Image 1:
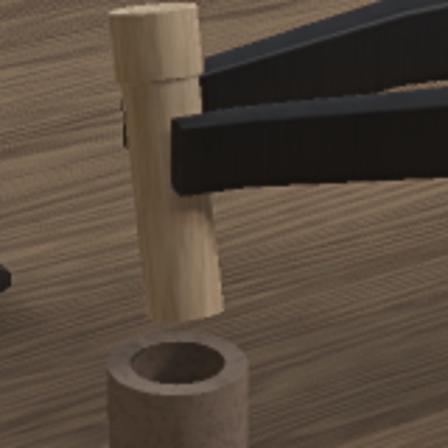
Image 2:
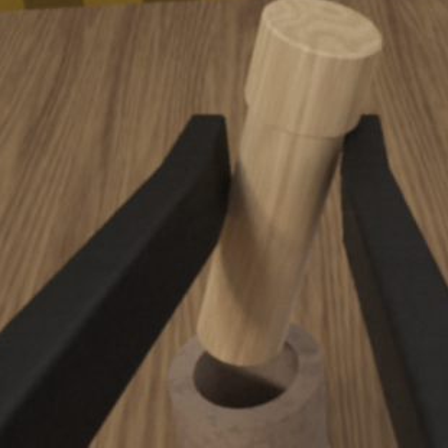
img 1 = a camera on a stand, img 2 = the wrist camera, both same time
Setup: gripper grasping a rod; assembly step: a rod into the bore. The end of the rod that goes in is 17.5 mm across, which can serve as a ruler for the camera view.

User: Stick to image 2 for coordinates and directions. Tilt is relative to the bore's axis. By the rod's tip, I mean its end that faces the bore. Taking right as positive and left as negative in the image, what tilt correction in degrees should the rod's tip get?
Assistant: 15.4°

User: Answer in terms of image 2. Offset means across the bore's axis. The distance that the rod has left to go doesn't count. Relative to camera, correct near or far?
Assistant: Far

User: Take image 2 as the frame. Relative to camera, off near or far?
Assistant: Near

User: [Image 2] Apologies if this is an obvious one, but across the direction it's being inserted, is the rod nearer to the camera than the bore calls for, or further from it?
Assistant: nearer

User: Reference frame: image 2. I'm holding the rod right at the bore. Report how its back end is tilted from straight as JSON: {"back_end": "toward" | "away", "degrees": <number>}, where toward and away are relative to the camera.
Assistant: {"back_end": "toward", "degrees": 4.6}

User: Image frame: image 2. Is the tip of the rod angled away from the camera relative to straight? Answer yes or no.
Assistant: yes
